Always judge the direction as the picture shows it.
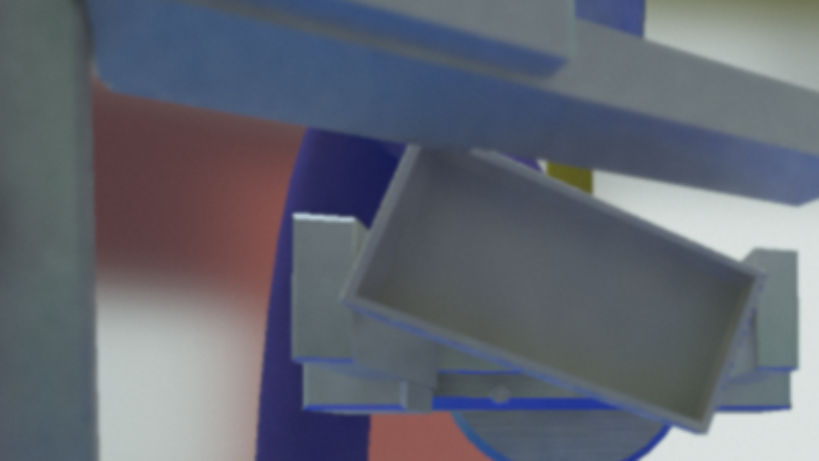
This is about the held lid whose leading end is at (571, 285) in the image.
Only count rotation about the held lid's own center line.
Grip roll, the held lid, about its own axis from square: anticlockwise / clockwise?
clockwise
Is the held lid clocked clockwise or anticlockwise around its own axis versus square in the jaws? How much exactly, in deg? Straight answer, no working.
21° clockwise
